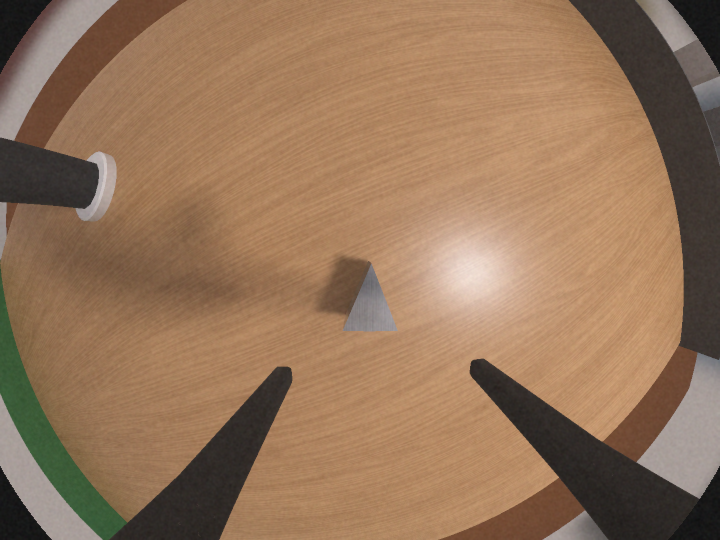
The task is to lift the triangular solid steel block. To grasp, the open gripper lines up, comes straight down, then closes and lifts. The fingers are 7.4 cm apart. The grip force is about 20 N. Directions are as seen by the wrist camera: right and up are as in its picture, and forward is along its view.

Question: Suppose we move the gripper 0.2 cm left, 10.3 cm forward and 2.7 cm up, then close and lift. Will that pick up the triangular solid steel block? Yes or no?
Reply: Yes

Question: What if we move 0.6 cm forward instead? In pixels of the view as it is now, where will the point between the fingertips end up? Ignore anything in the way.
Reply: (382, 369)

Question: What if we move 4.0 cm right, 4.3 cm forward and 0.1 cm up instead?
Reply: (445, 340)

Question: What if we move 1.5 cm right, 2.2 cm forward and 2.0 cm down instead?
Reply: (407, 392)

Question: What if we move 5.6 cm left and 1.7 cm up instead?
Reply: (245, 330)

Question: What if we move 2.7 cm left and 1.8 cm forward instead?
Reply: (323, 359)

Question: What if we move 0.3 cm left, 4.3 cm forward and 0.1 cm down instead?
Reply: (371, 346)

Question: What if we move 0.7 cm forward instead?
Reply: (382, 368)

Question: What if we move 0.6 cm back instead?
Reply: (385, 381)
